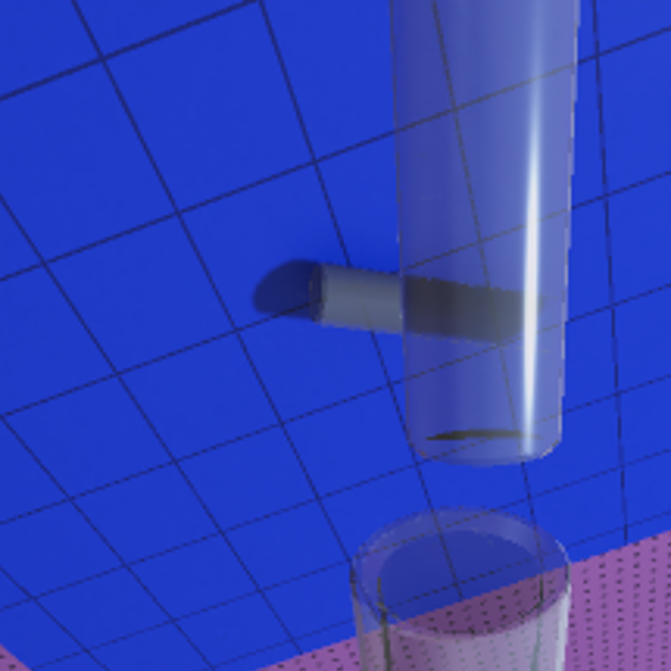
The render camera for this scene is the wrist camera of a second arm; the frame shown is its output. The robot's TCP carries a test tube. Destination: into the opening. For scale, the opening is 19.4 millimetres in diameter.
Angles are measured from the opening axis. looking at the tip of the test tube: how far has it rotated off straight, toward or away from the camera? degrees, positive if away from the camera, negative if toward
-15.2°
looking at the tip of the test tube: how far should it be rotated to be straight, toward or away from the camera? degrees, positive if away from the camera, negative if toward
+15.2°
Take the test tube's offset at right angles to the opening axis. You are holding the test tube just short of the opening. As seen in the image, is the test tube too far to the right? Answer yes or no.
Yes
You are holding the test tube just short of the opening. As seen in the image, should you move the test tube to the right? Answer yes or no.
No
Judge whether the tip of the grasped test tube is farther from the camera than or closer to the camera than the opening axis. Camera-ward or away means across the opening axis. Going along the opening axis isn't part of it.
Farther
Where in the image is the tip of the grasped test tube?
(483, 446)
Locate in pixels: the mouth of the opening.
(460, 567)
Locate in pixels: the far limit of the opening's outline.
(460, 519)
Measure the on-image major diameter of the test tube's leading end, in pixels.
137
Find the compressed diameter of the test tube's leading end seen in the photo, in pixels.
37
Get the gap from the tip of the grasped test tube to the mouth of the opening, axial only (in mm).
11.8
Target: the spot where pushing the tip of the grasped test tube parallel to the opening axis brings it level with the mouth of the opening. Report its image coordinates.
(483, 535)
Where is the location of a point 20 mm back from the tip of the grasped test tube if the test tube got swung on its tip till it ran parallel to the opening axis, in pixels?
(484, 256)
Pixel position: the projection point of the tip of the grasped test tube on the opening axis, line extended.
(458, 476)
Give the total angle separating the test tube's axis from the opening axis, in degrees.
15.2
